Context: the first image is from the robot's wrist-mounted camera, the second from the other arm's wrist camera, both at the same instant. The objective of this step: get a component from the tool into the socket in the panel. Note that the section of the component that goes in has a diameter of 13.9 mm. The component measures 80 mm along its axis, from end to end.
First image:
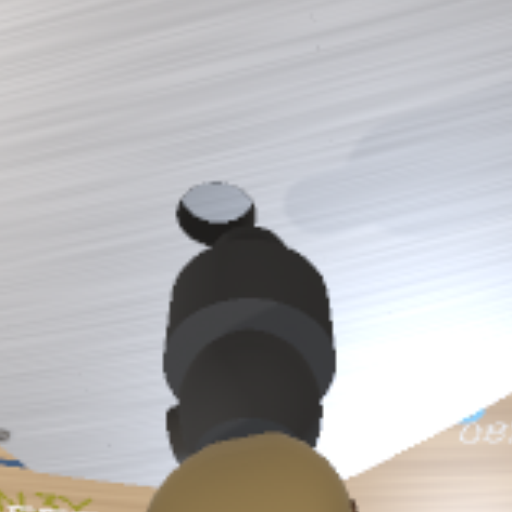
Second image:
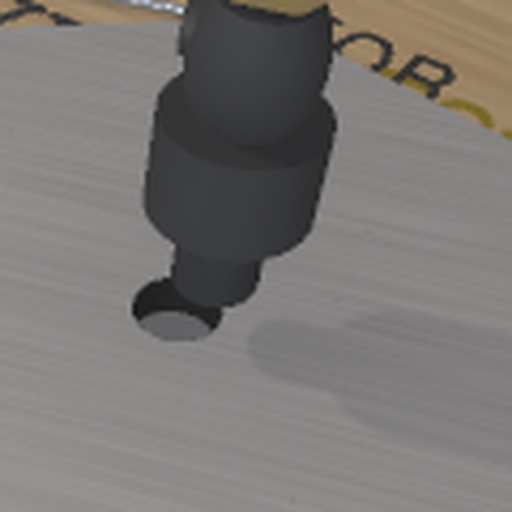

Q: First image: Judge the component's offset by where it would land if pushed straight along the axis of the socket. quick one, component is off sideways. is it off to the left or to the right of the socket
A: to the right
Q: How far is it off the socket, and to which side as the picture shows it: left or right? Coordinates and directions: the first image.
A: 6.3 mm to the right
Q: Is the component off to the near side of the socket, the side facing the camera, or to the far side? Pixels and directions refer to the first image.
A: far
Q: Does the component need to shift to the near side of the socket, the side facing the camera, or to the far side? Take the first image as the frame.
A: near
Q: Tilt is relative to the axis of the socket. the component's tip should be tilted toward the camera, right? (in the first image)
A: yes
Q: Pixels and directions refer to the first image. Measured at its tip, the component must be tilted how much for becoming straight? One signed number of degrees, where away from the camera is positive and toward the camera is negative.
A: -4°
